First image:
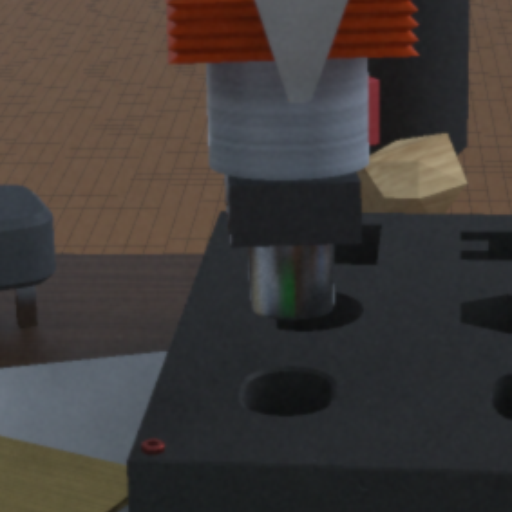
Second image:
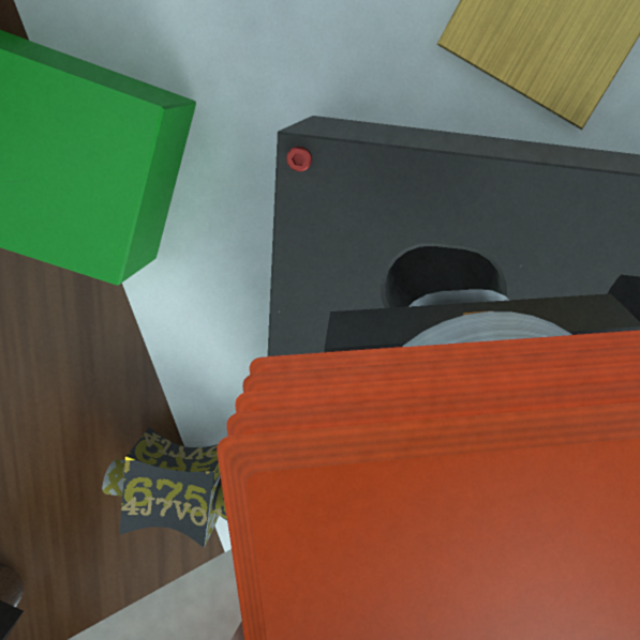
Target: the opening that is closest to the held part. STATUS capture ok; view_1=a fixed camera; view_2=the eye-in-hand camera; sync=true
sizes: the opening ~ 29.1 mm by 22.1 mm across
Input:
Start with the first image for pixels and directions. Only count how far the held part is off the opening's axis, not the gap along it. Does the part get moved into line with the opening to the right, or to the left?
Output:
left
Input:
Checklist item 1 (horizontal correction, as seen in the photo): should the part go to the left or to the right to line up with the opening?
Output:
Left
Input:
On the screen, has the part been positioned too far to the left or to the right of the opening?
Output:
It has been positioned too far to the right.
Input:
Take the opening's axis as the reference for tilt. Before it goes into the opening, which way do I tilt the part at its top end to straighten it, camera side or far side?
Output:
Camera side
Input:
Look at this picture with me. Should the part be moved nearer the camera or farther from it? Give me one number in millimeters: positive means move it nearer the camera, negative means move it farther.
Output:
+3.0 mm
